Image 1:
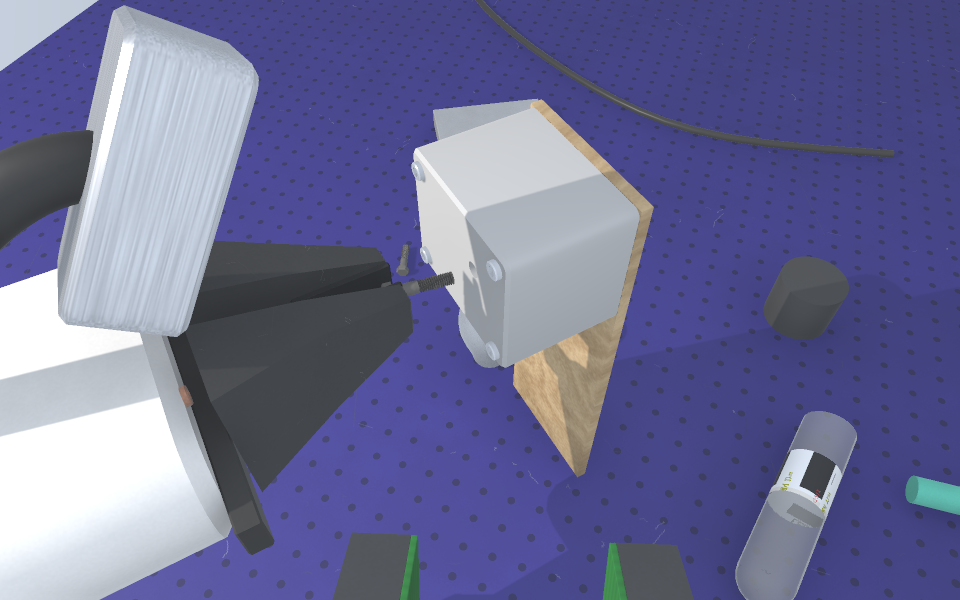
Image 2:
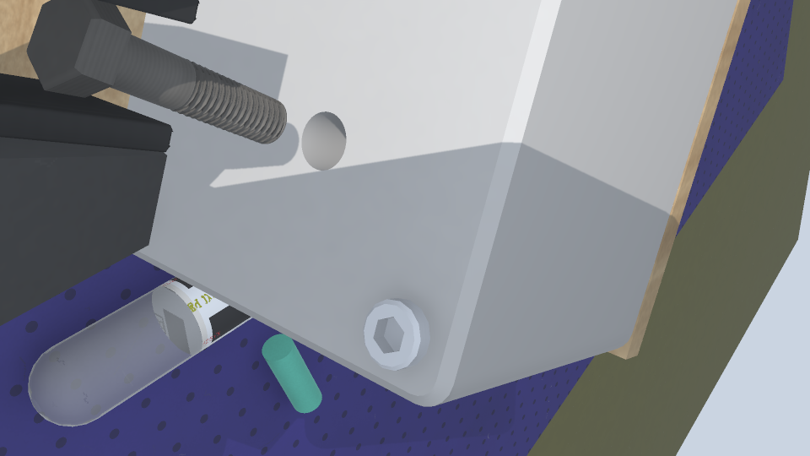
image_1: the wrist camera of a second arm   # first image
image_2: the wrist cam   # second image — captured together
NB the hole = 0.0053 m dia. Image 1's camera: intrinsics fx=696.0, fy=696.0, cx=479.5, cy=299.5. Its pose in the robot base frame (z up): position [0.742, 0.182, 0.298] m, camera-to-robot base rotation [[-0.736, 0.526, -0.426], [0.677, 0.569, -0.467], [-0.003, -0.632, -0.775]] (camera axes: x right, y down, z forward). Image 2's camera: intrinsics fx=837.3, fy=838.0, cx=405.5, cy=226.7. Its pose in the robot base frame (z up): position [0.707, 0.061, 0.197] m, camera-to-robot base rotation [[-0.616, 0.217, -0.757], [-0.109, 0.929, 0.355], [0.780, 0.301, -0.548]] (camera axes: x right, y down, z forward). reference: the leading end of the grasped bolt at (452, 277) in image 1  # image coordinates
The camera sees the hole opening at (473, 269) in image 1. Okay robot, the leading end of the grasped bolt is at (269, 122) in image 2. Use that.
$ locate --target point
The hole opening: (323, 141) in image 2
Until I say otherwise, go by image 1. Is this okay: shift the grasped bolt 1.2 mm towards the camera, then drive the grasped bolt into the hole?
No. Swing the grasped bolt's back end 8° down in the image and 6° towards the camera, pivoting on its tip. Then make that move, and guide it straight in.
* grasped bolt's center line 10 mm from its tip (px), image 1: (419, 286)
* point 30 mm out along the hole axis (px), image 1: (378, 309)
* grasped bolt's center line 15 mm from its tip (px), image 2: (127, 63)
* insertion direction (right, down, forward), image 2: [0.57, 0.00, 0.82]
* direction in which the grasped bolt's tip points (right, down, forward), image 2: [0.52, 0.16, 0.84]
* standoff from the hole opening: 6.3 mm
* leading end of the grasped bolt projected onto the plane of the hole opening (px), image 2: (319, 129)
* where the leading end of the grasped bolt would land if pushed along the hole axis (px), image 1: (471, 269)
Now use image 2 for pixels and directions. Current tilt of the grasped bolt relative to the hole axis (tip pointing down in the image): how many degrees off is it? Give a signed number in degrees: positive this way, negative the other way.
+10
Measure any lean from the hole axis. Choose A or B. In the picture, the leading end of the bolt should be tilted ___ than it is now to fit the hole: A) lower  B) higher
B
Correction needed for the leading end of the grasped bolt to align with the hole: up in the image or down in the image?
down
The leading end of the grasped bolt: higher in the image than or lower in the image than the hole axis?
higher
